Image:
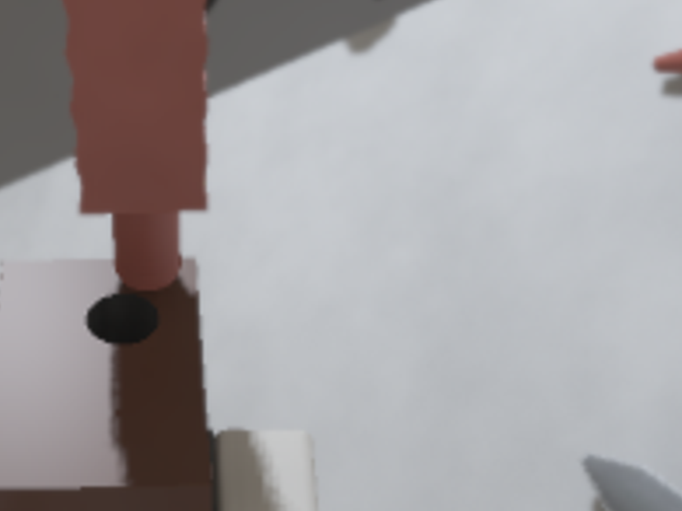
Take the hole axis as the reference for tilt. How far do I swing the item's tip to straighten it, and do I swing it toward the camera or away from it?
8°, away from the camera
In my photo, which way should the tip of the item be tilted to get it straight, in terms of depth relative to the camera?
Away from the camera
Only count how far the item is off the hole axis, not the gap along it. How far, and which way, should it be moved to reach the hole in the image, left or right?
2.4 mm left
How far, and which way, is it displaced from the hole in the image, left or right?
2.4 mm right
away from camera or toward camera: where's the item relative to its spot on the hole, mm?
away from camera, 5.3 mm
